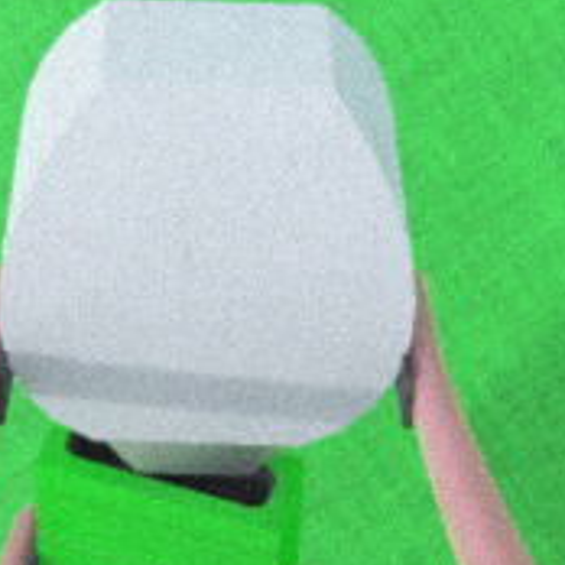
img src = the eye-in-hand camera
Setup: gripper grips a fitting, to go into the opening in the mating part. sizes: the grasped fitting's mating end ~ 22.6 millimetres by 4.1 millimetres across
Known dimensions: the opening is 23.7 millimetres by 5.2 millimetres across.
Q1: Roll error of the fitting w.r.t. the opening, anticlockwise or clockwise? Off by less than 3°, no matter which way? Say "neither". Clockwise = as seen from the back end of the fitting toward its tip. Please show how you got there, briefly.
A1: Across its tip, its midline runs from (133, 463) to (254, 467)
Matched to the opening, that would run from (137, 448) to (251, 482)
So it's rolled about 18° anticlockwise
So: Anticlockwise

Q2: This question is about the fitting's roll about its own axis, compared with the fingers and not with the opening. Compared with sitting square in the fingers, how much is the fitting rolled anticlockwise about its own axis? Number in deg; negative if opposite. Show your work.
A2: Across its tip, its midline runs from (133, 463) to (254, 467)
Square in the fingers, that would run from (133, 463) to (254, 467)
So it's rolled about 0°
So: 0

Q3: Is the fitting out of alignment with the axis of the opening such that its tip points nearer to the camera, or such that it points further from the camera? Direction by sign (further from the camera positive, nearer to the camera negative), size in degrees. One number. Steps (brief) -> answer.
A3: Tip at (194, 465)
50 mm back along its center line: (212, 120)
If it were straight, that would be at (202, 128)
The difference has a component of 8.7 px further from the camera
At about 6.57 px/mm, that's 8.7 / 6.57 = 1.3 mm
Its back end leans asin(1.3 / 50) = 1° that way, so its tip points nearer to the camera
So: -1

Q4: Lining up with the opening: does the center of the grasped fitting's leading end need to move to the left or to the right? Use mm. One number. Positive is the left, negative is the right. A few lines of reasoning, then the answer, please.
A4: Tip at (194, 465), opening at (170, 461)
Gap along the axis ≈ 0.3 mm
Pushed straight in, it lands at (194, 467)
Its miss has a component of 23.8 px to the right
Scale that way ≈ 8.75 px/mm
Offset = 23.8 / 8.75 = 2.7 mm
So: 2.7

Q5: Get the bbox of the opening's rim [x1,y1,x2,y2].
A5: [70, 420, 271, 503]

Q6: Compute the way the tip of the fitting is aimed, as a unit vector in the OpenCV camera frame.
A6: [-0.05, 0.85, 0.52]

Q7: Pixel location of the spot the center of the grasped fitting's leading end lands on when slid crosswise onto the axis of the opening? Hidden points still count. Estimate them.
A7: (170, 459)
